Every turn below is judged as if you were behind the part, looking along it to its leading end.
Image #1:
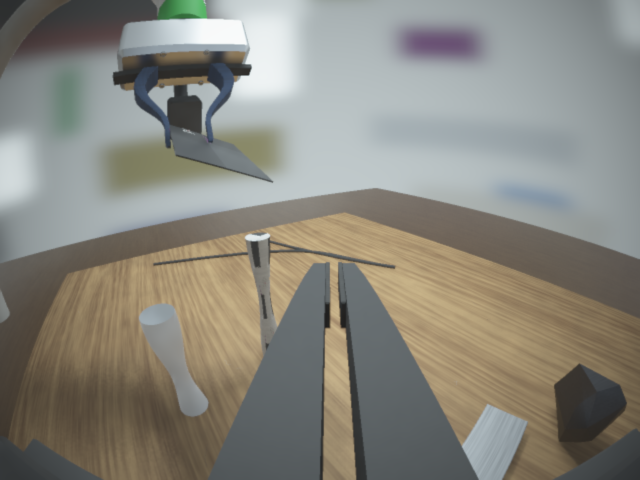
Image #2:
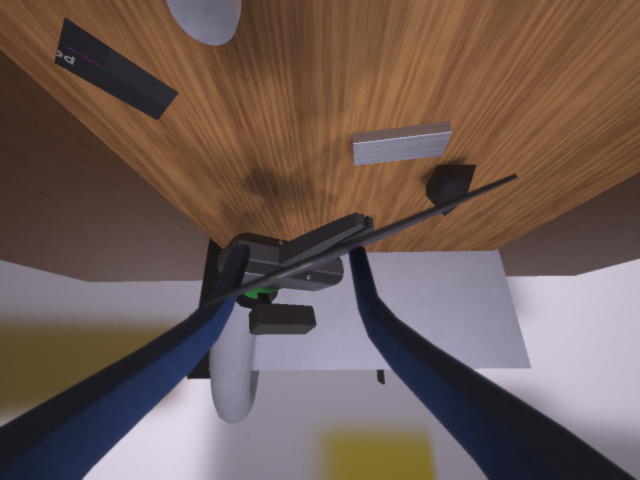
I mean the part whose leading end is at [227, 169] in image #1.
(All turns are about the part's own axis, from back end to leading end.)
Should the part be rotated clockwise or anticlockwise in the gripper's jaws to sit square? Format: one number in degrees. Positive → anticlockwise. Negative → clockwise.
-22
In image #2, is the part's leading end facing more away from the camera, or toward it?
away
